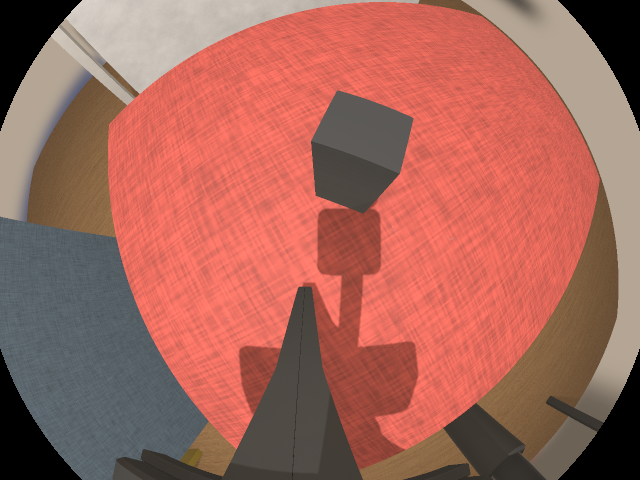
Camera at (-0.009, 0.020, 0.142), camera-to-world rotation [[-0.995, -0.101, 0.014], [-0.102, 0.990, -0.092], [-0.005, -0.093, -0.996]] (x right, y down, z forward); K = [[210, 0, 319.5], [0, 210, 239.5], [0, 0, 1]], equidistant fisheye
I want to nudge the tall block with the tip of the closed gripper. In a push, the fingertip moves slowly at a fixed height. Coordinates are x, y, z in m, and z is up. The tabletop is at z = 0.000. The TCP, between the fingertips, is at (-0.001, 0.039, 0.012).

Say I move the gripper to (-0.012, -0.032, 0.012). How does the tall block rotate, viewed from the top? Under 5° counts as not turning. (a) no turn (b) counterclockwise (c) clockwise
c
